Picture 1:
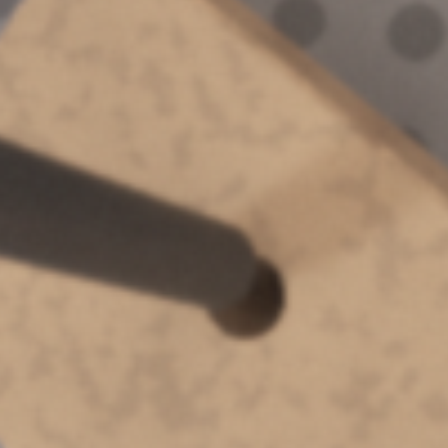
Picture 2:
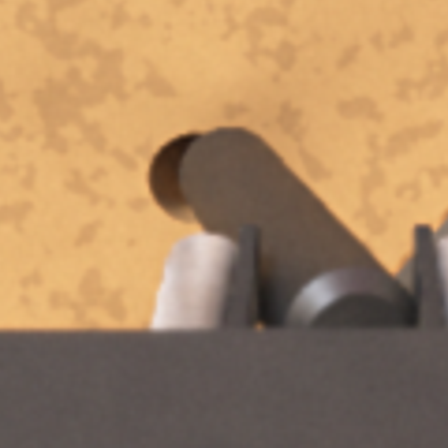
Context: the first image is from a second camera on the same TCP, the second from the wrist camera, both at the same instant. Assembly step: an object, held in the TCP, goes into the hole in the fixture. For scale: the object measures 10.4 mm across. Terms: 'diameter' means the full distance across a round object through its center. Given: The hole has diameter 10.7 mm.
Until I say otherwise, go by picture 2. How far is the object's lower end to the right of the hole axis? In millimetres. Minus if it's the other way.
3.0
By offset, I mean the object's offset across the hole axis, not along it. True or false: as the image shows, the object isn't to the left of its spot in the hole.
True
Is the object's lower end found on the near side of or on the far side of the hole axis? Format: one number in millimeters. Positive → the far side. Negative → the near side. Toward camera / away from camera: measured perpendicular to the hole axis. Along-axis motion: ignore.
-2.3
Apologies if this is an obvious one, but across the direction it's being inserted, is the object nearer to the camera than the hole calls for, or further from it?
nearer
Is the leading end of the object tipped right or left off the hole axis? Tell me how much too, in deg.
left, 9.9°
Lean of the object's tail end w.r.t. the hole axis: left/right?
right
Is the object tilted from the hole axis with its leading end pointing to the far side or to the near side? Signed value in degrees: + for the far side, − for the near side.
13.2
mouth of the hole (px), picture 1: (244, 295)
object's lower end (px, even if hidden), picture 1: (223, 268)
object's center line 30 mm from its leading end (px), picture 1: (53, 215)
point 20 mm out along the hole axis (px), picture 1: (173, 312)
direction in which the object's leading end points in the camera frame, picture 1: [0.57, 0.28, 0.78]
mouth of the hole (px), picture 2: (197, 179)
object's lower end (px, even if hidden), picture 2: (226, 172)
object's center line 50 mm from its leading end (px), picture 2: (322, 299)
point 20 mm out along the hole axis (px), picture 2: (180, 260)
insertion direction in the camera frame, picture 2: [0.00, -0.24, 0.97]
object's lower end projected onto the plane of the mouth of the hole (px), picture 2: (228, 164)
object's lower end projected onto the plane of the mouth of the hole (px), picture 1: (230, 267)
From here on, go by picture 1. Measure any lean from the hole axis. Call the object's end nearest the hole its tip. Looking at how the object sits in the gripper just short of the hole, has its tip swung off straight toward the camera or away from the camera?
Its tip has swung 8.2° toward the camera.
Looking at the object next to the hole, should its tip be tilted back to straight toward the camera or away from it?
Its tip should be tilted back away from the camera.
